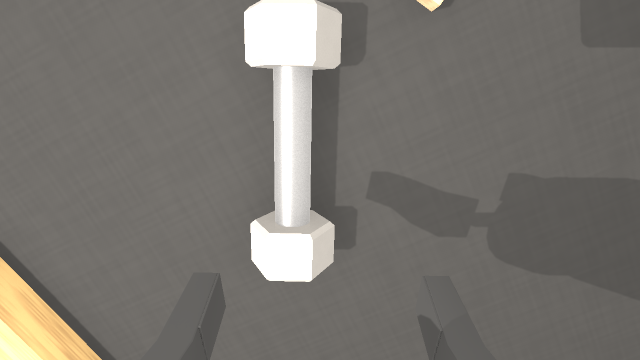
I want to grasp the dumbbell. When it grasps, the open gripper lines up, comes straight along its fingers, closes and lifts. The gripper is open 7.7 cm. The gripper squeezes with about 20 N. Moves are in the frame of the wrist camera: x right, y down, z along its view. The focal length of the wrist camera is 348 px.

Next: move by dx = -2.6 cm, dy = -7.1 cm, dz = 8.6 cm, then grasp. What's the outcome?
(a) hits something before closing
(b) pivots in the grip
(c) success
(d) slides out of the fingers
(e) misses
c

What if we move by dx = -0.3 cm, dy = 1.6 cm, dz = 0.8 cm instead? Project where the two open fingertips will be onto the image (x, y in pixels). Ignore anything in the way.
[221, 323] and [405, 326]

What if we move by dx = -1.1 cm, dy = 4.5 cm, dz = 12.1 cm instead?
[253, 298] and [356, 300]
